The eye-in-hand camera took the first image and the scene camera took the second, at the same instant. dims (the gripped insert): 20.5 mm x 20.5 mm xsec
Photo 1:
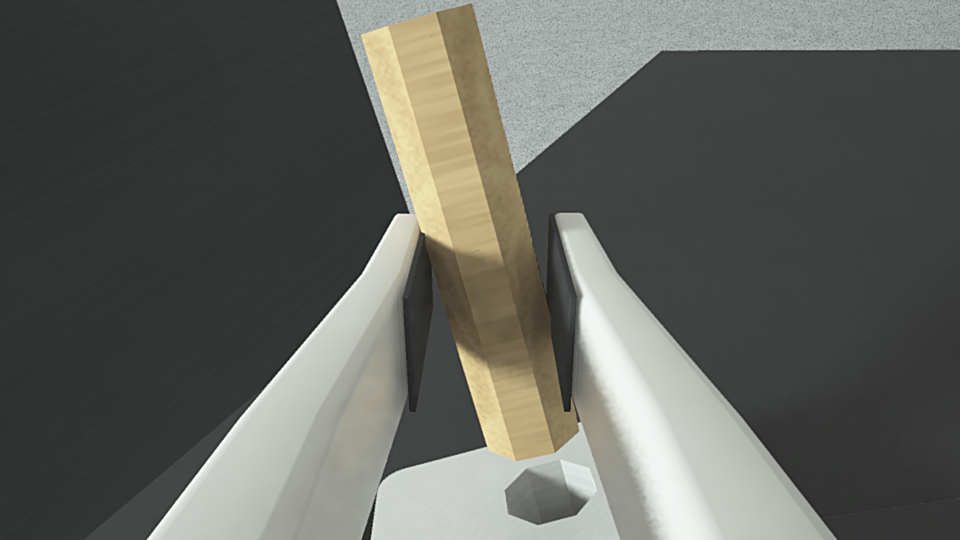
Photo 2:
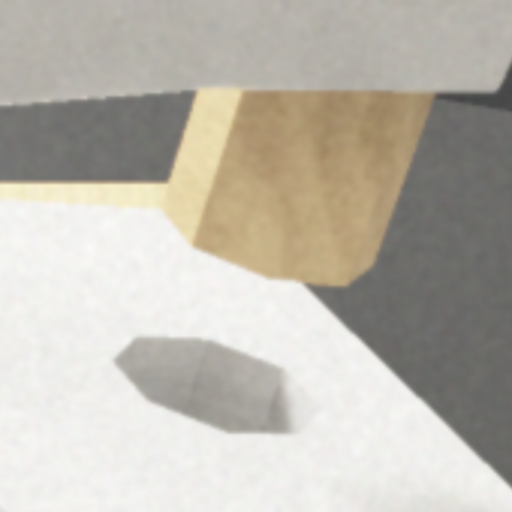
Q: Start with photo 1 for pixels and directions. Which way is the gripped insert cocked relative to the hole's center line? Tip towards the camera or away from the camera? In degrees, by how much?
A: 0°
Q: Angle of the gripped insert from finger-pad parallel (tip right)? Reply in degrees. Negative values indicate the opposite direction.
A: 15
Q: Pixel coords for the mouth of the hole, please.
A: (549, 490)
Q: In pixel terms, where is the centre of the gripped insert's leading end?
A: (532, 430)
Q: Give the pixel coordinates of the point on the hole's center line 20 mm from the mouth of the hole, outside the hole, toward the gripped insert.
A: (529, 418)
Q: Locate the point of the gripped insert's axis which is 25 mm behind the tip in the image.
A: (505, 332)
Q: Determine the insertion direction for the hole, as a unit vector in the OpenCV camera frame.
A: [0.26, 0.91, 0.32]
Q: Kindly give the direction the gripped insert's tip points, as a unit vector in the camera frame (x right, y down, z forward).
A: [0.26, 0.91, 0.32]
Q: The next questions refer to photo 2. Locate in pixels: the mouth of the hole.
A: (216, 384)
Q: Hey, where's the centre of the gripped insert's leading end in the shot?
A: (266, 237)
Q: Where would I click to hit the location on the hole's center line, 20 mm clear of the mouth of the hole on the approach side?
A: (276, 209)
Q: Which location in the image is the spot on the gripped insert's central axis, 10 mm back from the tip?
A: (297, 146)
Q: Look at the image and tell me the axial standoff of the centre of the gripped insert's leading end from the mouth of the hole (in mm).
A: 16.8 mm
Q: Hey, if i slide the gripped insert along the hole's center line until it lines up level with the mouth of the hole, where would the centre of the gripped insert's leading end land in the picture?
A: (216, 384)
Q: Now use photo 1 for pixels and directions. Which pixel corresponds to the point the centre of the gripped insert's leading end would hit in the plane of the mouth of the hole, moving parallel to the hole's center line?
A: (549, 490)
